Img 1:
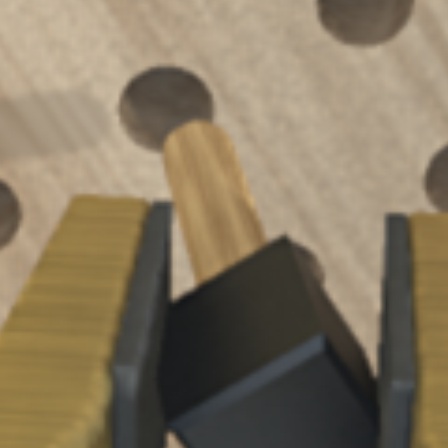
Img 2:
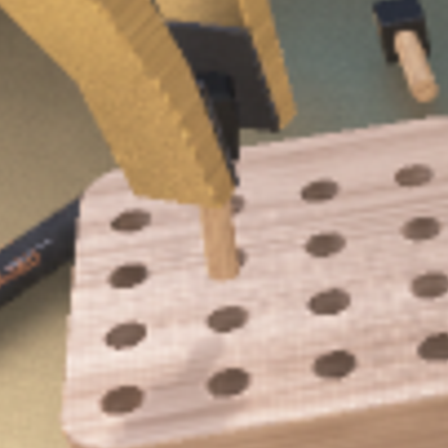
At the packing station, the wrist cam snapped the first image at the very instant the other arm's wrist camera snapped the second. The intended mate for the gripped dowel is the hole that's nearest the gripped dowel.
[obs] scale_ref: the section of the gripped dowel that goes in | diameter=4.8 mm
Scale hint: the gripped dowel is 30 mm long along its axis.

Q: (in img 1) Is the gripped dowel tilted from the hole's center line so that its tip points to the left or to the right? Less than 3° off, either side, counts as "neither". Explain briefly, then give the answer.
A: Tip at (198, 154)
30 mm back along its center line: (288, 440)
If it were straight, that would be at (204, 424)
The difference has a component of 84.5 px to the right
At about 19.98 px/mm, that's 84.5 / 19.98 = 4.2 mm
Its back end leans asin(4.2 / 30) = 8° that way, so its tip points to the left
Answer: Left
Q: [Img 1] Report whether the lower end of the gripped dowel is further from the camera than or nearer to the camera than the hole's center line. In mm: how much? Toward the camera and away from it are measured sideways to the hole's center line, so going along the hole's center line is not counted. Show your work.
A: Img 1: tip at (198, 154), hole at (166, 109)
Img 2: tip at (223, 273), hole at (228, 318)
Let g be the gap along the axis, d the offset away from img 1's camera, and s the offset to the right in img 1
s ≈ 2.1 mm
In img 1 it looks 2.9 mm out along the axis: 0.42 g + 0.91 d - 0.02 s = 2.9
In img 2 it looks 6.8 mm out along the axis: 0.81 g - 0.36 d + 0.45 s = 6.8
Solving: g = 7.2 mm, d = -0.1 mm
Answer: Nearer, 0.1 mm
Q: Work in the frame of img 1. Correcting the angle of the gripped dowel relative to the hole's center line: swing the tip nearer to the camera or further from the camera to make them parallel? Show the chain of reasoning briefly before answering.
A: Tip at (198, 154)
30 mm back along its center line: (288, 440)
If it were straight, that would be at (204, 424)
The difference has a component of 21.0 px further from the camera
At about 17.06 px/mm, that's 21.0 / 17.06 = 1.2 mm
Its back end leans asin(1.2 / 30) = 2° that way, so its tip points nearer to the camera
Answer: Further
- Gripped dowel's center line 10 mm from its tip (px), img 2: (216, 213)
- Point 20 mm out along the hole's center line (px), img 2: (197, 210)
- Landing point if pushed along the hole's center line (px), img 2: (233, 310)
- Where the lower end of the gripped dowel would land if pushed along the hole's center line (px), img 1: (196, 107)
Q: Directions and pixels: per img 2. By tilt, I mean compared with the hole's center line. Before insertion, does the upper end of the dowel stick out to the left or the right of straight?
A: right
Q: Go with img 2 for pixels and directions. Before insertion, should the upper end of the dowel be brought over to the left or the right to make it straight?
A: left
